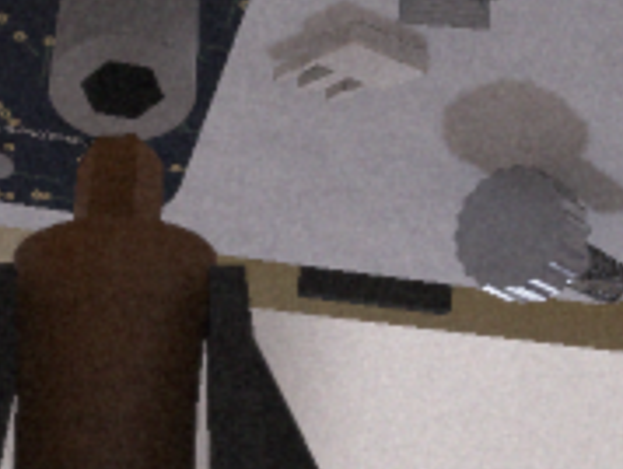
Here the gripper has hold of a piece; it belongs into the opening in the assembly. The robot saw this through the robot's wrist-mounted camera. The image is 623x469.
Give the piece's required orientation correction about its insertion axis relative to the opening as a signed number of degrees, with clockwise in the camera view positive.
18°
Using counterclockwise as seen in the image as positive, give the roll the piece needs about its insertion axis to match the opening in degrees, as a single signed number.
-18
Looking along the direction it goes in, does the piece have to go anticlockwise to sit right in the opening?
No
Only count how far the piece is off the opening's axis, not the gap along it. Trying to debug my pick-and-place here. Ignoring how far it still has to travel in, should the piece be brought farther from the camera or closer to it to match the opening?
Closer
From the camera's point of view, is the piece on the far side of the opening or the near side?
The far side
